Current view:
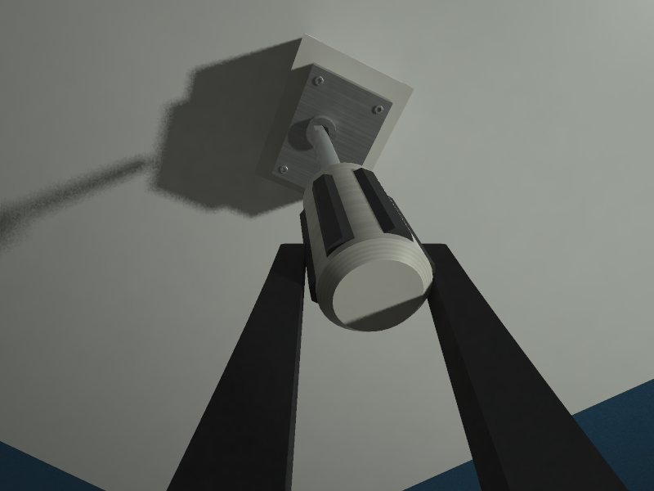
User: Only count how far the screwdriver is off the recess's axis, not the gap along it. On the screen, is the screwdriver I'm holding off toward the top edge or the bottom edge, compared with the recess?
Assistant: top
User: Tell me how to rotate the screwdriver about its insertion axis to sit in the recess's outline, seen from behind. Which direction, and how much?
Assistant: Clockwise, 24 degrees
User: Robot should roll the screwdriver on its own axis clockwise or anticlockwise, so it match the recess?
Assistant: clockwise
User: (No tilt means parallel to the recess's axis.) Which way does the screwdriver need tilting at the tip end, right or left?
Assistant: Right
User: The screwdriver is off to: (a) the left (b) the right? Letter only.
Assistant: a
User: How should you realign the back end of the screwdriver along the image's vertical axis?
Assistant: Tilt it up
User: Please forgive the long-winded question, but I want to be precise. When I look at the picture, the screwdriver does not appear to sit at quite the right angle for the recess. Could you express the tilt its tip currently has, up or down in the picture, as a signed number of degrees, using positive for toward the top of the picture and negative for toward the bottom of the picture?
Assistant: +3°
